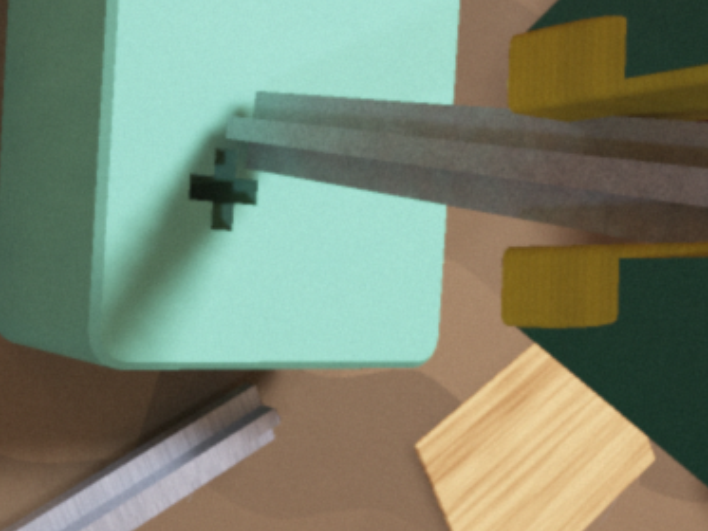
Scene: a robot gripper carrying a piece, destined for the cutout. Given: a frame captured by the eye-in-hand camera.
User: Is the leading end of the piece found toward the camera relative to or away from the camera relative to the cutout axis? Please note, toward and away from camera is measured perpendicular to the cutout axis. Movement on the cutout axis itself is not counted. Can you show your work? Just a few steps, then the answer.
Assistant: Tip at [256, 130], cutout at [224, 189]
Gap along the axis ≈ 2.4 mm
Pushed straight in, it lands at [248, 131]
Its miss has a component of 28.6 px away from the camera
Scale that way ≈ 4.8 px/mm
Offset = 28.6 / 4.8 = 6.0 mm
So: Away

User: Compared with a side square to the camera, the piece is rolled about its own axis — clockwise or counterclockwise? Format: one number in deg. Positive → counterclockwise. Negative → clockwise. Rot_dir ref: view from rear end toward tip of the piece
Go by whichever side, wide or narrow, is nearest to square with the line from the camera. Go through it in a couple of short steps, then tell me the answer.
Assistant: Across its tip, its midline runs from [252, 164] to [261, 96]
Square to the camera, that would run from [252, 164] to [261, 96]
So it's rolled about 0°
So: 0

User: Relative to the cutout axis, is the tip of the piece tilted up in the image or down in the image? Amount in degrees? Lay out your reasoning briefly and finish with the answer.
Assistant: Tip at [256, 130]
50 mm back along its center line: [465, 157]
If it were straight, that would be at [474, 105]
The difference has a component of 50.6 px down in the image
At about 7.57 px/mm, that's 50.6 / 7.57 = 6.7 mm
Its rear end leans asin(6.7 / 50) = 8° that way, so its tip points up in the image
So: Up, 8°

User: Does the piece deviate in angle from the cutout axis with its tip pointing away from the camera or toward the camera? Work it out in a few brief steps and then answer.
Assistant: If it were straight, the piece would be seen about 35° from end-on
It's seen about 34° from end-on
Its rear end leans 35 - 34 = 1° toward the camera, so its tip points away from the camera
So: Away
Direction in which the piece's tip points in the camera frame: [-0.48, -0.19, 0.86]
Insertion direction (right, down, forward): [-0.50, -0.05, 0.86]
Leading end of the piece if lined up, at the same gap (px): [232, 189]
